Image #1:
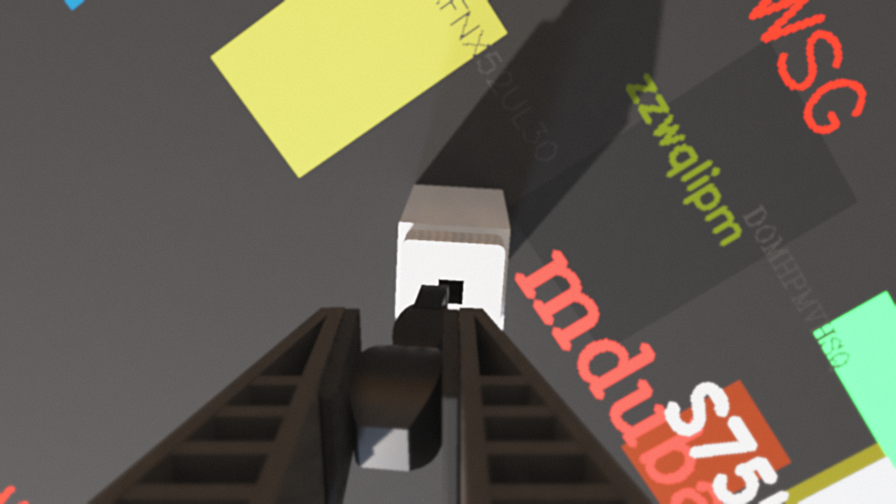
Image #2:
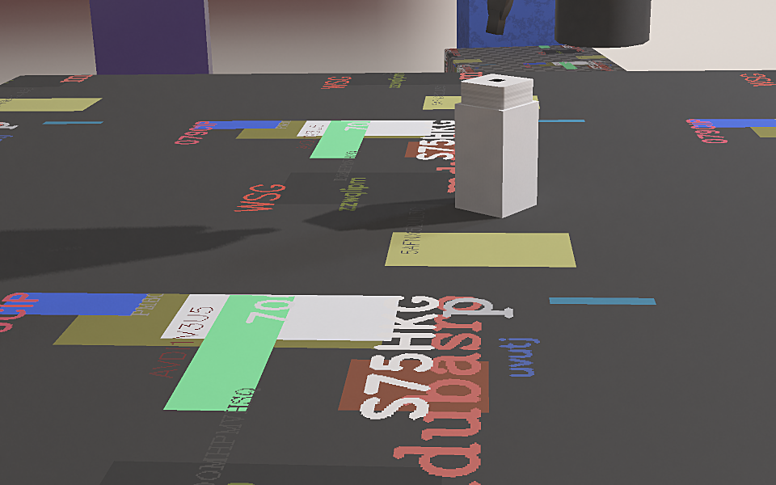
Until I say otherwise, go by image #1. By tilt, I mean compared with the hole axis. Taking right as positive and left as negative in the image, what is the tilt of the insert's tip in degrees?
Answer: 5.5°

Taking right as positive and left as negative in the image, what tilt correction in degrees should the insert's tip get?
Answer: -5.5°

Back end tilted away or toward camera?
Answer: away

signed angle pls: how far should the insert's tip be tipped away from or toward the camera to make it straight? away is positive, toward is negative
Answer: +8.8°

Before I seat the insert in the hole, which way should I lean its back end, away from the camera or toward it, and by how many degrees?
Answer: Toward the camera, by 8.8 degrees.

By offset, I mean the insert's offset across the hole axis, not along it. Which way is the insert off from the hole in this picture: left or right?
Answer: left

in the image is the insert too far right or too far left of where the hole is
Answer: too far left

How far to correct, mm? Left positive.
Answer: -2.5 mm

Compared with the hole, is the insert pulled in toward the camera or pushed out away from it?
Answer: Pulled in

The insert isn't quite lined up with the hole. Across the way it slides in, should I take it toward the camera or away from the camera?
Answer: away
